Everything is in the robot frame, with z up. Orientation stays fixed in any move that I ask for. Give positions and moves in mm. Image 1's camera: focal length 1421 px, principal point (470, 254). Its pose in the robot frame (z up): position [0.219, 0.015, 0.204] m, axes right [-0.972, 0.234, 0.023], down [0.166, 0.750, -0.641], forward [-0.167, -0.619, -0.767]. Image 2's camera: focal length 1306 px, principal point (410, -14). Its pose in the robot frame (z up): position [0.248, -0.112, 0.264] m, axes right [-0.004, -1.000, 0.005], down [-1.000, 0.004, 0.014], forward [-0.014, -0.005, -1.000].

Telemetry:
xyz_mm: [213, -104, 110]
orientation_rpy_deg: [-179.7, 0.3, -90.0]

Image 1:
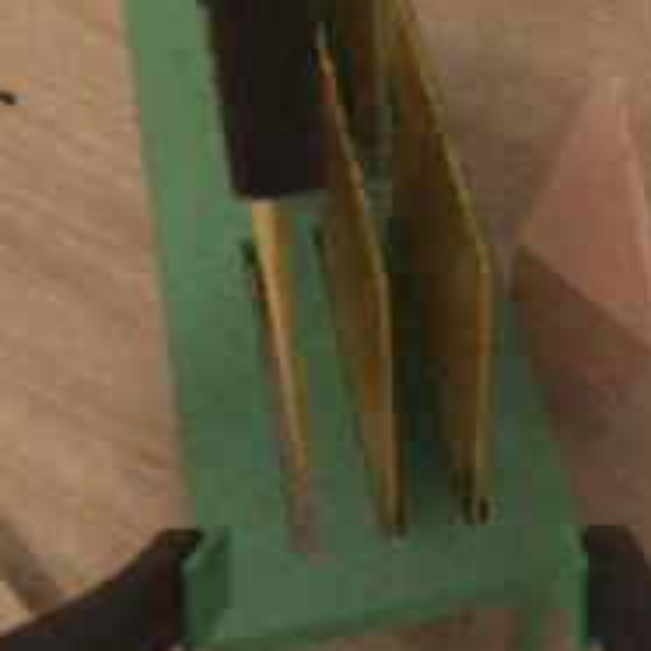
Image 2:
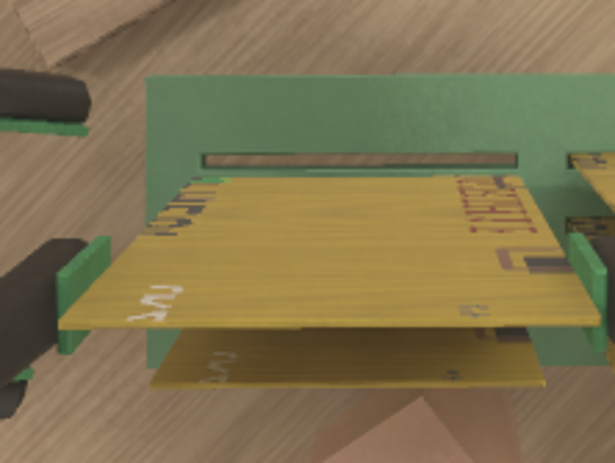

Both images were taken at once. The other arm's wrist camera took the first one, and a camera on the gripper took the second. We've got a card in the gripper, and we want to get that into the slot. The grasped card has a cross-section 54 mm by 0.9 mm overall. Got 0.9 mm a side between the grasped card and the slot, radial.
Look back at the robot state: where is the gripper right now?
[213, -104, 110]

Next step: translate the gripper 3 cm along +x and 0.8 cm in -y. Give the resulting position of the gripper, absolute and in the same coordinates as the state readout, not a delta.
[243, -112, 110]

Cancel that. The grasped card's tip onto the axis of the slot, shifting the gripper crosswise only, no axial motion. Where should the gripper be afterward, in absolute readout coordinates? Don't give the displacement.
[214, -104, 110]
